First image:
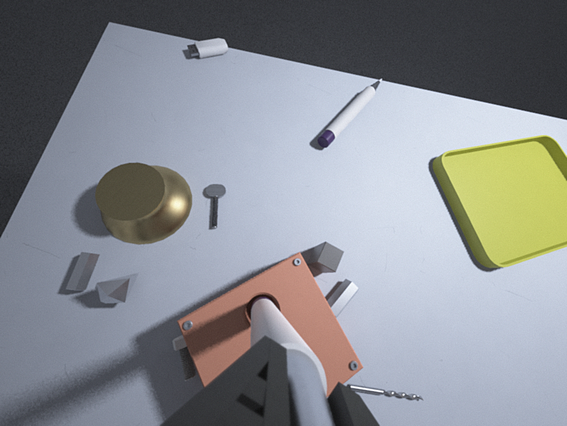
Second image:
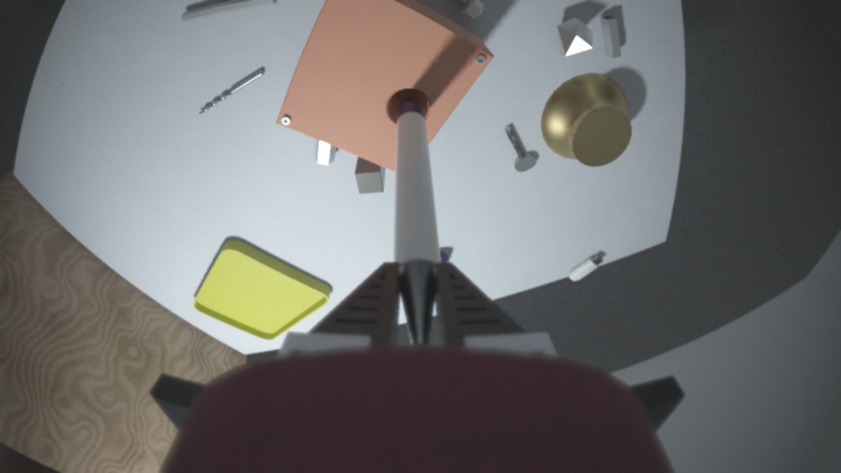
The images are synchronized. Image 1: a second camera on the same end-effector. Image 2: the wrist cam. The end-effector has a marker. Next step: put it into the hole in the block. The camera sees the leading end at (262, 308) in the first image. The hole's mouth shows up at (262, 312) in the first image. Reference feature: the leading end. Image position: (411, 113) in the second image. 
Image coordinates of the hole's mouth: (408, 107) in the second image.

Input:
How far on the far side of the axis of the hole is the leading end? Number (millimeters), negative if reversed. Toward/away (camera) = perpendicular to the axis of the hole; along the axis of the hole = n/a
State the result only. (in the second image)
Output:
2.2

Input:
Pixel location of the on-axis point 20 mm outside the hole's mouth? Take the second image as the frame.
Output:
(408, 124)

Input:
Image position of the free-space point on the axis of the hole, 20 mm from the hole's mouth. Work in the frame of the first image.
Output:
(263, 317)

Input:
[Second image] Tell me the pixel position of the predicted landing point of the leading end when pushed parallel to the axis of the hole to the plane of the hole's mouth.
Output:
(411, 111)

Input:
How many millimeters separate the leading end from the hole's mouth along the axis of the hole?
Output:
2.5 mm

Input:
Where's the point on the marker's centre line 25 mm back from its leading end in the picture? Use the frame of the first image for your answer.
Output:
(264, 315)

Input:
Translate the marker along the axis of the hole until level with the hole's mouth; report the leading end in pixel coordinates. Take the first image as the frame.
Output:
(262, 308)

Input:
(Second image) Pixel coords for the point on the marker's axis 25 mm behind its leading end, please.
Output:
(411, 136)

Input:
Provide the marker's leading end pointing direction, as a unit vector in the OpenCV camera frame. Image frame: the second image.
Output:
[-0.04, -0.74, 0.67]
